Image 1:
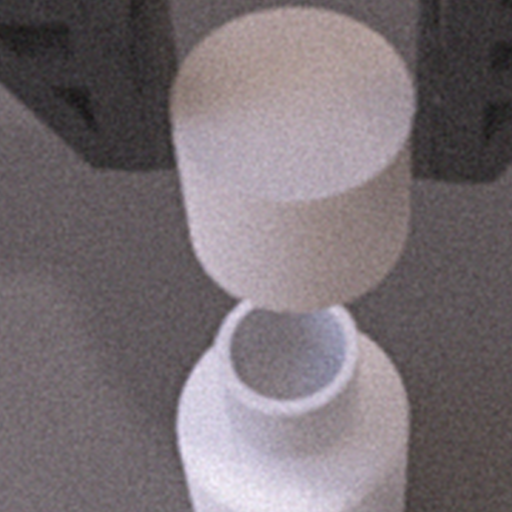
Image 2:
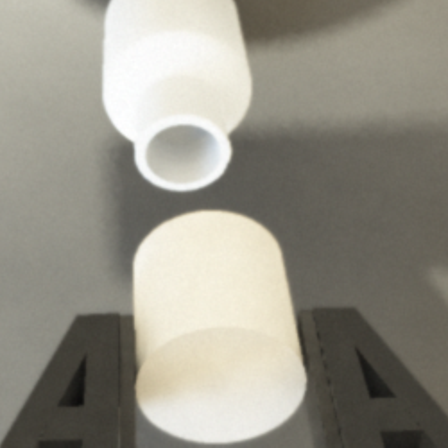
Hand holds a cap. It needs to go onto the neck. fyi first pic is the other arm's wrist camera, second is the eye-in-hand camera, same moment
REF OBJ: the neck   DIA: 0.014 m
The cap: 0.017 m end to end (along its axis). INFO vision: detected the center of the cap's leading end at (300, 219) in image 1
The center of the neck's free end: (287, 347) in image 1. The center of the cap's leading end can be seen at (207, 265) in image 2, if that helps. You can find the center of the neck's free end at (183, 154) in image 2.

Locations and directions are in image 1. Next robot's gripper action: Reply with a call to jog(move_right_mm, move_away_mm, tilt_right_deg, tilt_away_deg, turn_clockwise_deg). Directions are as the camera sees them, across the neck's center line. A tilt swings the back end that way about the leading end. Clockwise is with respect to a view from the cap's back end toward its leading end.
jog(-1.9, -0.6, 0, 0, 0)
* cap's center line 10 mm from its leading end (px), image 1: (296, 151)
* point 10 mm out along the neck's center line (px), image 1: (283, 296)
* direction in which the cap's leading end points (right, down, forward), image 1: [-0.03, 0.57, 0.82]
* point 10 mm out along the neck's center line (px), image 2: (187, 203)
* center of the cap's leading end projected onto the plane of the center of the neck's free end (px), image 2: (195, 149)
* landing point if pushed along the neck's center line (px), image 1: (307, 340)
